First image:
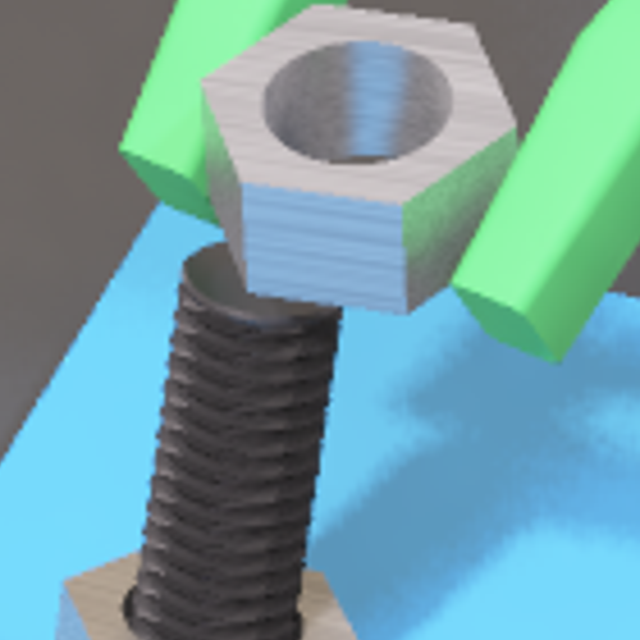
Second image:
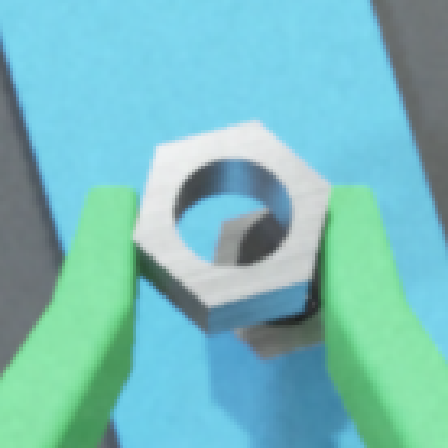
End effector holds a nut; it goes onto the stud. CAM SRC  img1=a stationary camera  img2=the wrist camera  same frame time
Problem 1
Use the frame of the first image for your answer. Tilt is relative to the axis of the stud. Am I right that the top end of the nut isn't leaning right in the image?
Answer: Yes
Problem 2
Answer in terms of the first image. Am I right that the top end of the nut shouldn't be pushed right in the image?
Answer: No
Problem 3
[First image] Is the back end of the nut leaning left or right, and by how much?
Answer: Left, 9°
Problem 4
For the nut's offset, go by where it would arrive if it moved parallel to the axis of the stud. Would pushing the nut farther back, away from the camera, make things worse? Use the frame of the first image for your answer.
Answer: No
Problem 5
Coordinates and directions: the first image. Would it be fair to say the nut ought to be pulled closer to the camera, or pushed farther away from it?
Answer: pushed
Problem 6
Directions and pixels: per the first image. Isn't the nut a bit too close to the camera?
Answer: Yes
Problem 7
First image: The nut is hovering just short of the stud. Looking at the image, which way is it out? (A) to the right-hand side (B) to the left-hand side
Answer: A
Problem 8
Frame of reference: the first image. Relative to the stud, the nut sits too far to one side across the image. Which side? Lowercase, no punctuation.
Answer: right
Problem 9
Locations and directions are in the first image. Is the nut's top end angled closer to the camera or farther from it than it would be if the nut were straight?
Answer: It's angled closer to the camera.
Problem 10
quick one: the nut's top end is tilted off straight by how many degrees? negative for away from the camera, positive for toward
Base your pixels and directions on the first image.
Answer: +13°
